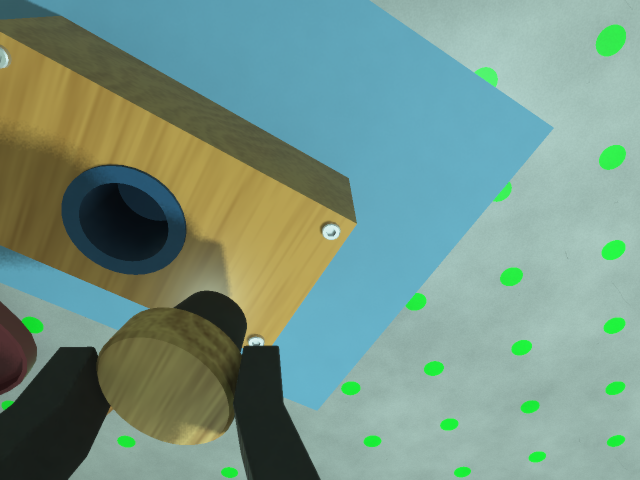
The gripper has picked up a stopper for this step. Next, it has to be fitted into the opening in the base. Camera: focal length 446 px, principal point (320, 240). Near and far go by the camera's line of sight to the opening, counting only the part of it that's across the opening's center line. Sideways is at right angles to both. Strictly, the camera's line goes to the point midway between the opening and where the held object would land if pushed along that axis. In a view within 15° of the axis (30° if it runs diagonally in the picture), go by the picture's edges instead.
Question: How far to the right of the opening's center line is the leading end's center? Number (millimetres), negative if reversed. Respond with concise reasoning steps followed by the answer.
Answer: Leading end at (214, 319), opening at (124, 223)
Gap along the axis ≈ 14.9 mm
Pushed straight in, it lands at (224, 289)
Its miss has a component of 119.1 px to the right
Scale that way ≈ 3.47 px/mm
Offset = 119.1 / 3.47 = 34.3 mm
So: 34.3
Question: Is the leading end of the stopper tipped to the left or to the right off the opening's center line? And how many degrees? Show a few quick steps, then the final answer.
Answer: Leading end at (214, 319)
20 mm back along its center line: (180, 368)
If it were straight, that would be at (198, 372)
The difference has a component of 16.5 px to the left
At about 4.15 px/mm, that's 16.5 / 4.15 = 4.0 mm
Its rear end leans asin(4.0 / 20) = 12° that way, so its leading end points to the right
So: 12° right
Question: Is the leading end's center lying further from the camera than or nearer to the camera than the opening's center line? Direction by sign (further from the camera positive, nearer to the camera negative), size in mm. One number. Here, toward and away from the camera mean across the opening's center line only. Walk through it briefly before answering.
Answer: Leading end at (214, 319), opening at (124, 223)
Gap along the axis ≈ 14.9 mm
Pushed straight in, it lands at (224, 289)
Its miss has a component of 15.3 px further from the camera
Scale that way ≈ 2.8 px/mm
Offset = 15.3 / 2.8 = 5.5 mm
So: 5.5
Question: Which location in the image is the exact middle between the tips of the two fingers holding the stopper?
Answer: (175, 374)
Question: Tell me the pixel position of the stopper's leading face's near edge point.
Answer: (228, 297)
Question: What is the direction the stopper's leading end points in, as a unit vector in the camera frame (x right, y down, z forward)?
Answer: [0.20, -0.43, 0.88]
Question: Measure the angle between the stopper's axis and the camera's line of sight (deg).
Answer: 44
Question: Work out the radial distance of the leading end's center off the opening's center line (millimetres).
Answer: 34.7
